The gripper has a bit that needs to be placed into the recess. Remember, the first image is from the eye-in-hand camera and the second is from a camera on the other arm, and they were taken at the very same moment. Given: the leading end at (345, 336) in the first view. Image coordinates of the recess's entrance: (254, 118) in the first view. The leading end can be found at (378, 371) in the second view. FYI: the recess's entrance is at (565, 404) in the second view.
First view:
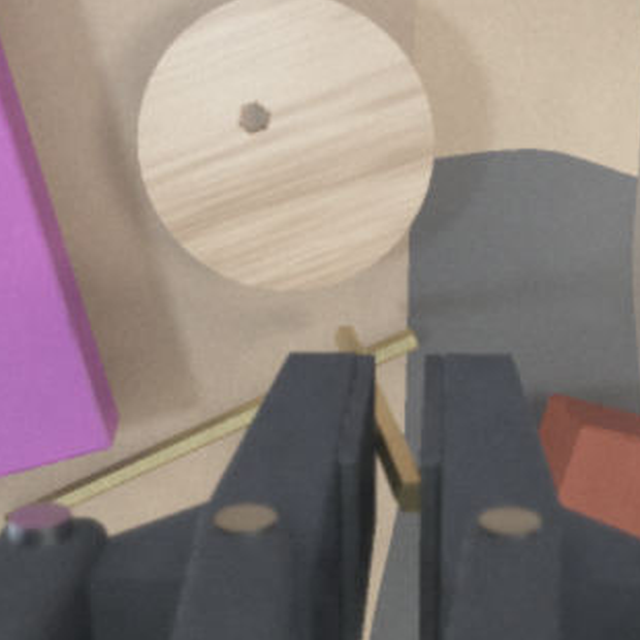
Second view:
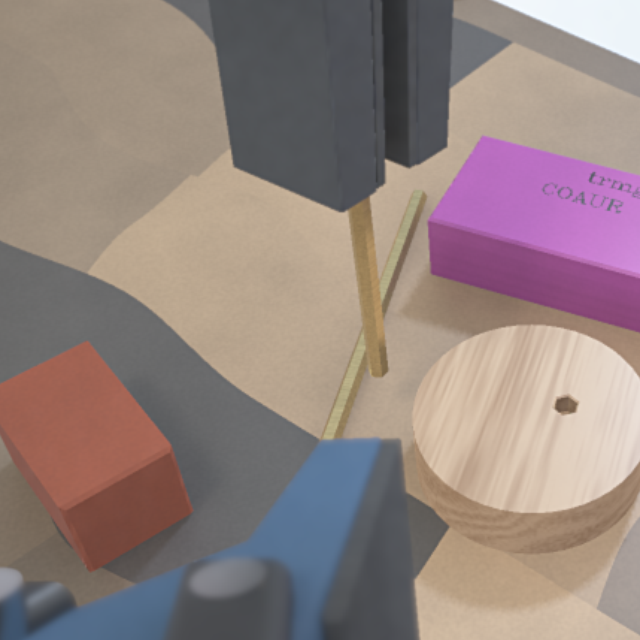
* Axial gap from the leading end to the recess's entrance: 0.1 mm
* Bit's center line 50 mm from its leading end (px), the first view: (385, 431)
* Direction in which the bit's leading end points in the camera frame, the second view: [-0.06, 0.68, 0.73]
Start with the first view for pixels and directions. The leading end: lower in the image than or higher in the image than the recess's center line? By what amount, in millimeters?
Lower, 33.1 mm
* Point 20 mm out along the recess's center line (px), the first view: (258, 127)
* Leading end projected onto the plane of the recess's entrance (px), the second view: (378, 371)
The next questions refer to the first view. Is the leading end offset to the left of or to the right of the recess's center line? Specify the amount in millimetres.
Right, 12.7 mm
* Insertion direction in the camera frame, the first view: [-0.17, -0.24, 0.96]
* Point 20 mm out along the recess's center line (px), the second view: (570, 331)
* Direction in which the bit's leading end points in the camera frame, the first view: [-0.17, -0.24, 0.96]
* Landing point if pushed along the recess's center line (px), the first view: (345, 336)
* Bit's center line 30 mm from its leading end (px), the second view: (364, 254)
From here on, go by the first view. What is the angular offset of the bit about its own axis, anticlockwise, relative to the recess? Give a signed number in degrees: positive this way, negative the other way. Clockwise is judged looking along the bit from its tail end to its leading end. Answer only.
-19
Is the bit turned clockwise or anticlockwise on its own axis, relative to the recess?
Clockwise
